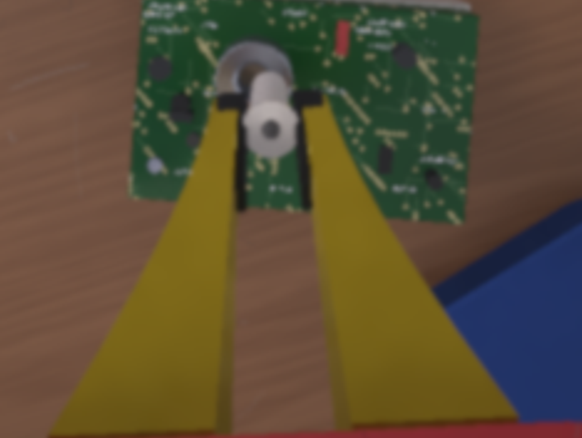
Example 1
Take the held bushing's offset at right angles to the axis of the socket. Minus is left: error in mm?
4.8 mm

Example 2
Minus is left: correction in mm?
-4.8 mm

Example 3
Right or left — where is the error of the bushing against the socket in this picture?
Right
